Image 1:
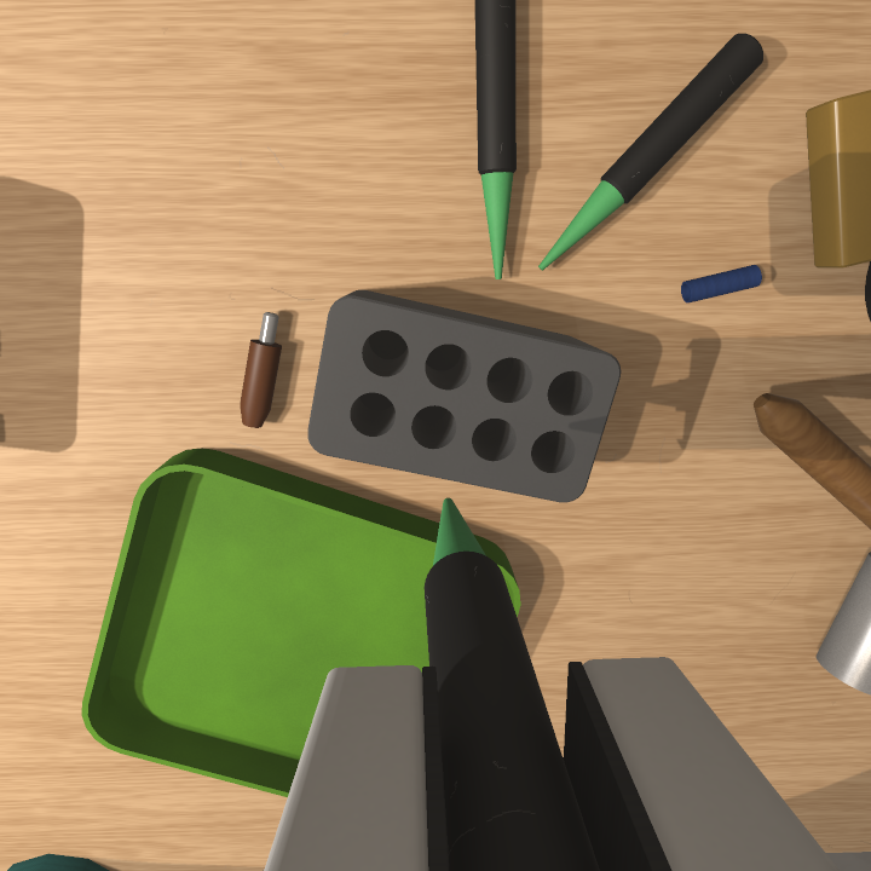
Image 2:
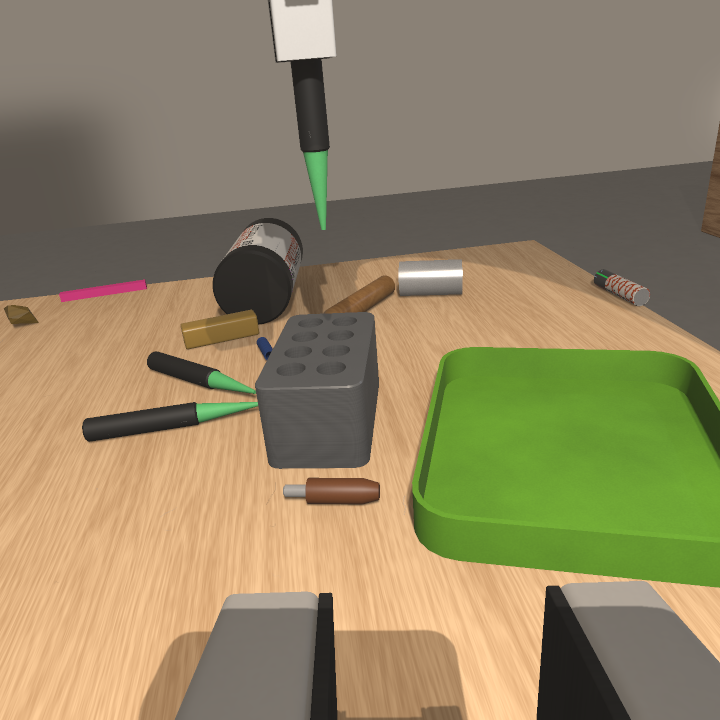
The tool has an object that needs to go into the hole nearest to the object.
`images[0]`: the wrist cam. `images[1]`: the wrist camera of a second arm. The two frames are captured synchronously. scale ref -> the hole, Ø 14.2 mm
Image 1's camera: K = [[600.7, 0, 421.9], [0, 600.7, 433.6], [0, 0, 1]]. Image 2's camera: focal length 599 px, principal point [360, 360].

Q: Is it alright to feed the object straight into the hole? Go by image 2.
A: Yes. It's lined up and straight, so guide it straight in.
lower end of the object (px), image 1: [448, 502]
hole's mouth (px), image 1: [434, 427]
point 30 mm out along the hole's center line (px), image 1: [438, 457]
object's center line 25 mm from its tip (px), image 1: [458, 556]
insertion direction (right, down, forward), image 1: [-0.02, -0.27, 0.96]
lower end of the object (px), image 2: [323, 229]
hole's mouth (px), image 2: [336, 350]
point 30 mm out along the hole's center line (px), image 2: [330, 294]
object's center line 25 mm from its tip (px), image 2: [317, 173]
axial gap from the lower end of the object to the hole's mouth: 61.7 mm
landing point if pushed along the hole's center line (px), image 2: [336, 350]
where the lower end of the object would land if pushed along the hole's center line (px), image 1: [435, 427]
